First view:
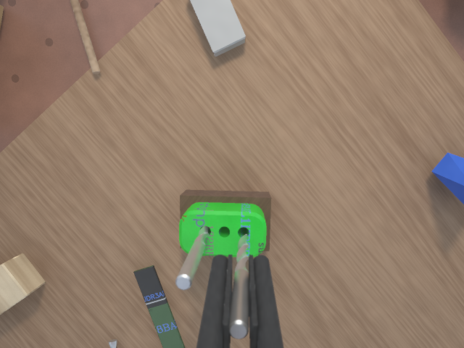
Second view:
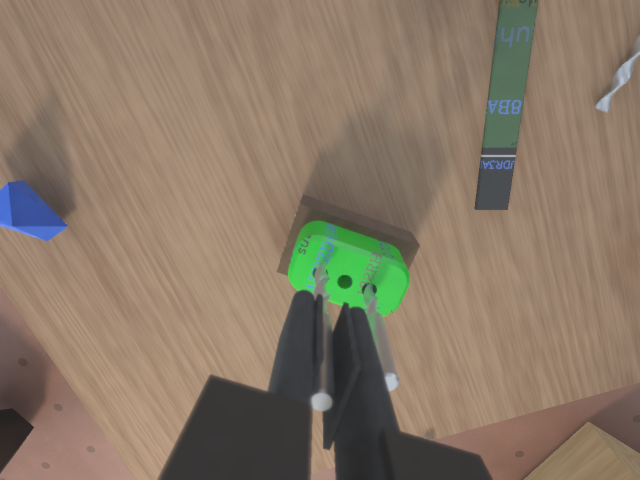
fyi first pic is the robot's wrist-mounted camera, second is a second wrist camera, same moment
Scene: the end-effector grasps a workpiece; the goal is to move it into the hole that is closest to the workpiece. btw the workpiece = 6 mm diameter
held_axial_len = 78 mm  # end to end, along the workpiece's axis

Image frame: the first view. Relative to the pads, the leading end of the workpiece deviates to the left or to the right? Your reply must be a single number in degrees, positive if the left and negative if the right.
-2

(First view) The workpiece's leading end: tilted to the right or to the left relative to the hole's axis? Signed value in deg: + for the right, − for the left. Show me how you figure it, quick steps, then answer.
Leading end at [243, 238]
50 mm back along its center line: [241, 283]
If it were straight, that would be at [243, 283]
The difference has a component of 2.0 px to the left
At about 2.57 px/mm, that's 2.0 / 2.57 = 0.8 mm
Its tail end leans asin(0.8 / 50) = 1° that way, so its leading end points to the right
Answer: +1

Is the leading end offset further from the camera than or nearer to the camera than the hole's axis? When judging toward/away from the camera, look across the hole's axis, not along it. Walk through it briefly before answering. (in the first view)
The first view: leading end at [243, 238], hole at [243, 232]
The second view: leading end at [322, 265], hole at [320, 273]
Let g be the gap along the axis, d the offset away from the first view's camera, and s the offset to the right in the first view
s ≈ 0.3 mm
In the first view it looks 3.5 mm out along the axis: 0.32 g + 0.95 d = 3.5
In the second view it looks -3.2 mm out along the axis: 0.4 g - 0.88 d - 0.25 s = -3.2
Solving: g = 0.2 mm, d = 3.6 mm
Answer: further

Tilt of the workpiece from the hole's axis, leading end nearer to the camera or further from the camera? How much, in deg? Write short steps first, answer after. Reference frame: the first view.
Leading end at [243, 238]
50 mm back along its center line: [241, 283]
If it were straight, that would be at [243, 283]
The difference has a component of 0.2 px further from the camera
At about 2.43 px/mm, that's 0.2 / 2.43 = 0.1 mm
Its tail end leans asin(0.1 / 50) = 0° that way
Answer: 0 degrees

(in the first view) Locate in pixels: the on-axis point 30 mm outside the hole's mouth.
[243, 253]

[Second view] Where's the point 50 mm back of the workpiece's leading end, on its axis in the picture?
[321, 332]

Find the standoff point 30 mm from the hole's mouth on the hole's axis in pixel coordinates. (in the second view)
[318, 309]

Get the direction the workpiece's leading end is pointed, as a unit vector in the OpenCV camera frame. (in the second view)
[0.01, -0.32, 0.95]

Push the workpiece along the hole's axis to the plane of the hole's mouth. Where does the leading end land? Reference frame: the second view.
[322, 265]

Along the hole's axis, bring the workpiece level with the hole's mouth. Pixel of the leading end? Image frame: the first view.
[243, 238]
